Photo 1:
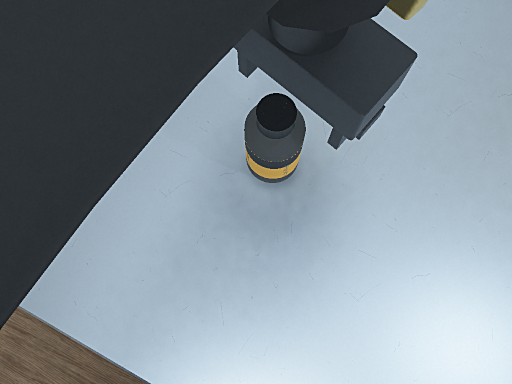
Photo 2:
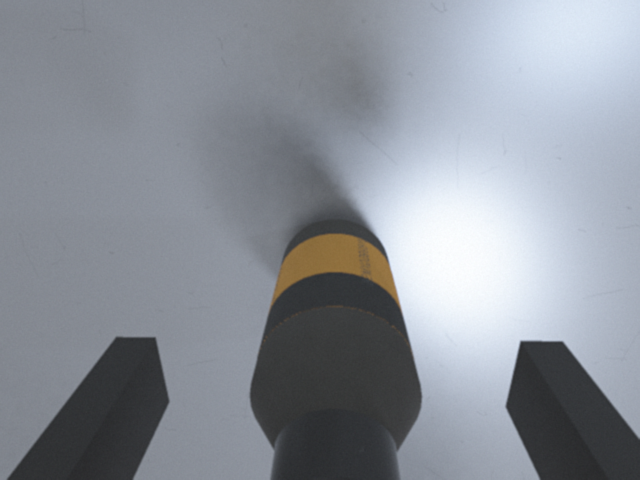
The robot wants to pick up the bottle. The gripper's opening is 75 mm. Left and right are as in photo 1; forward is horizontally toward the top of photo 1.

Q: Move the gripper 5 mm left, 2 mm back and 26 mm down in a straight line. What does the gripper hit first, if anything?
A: Nothing
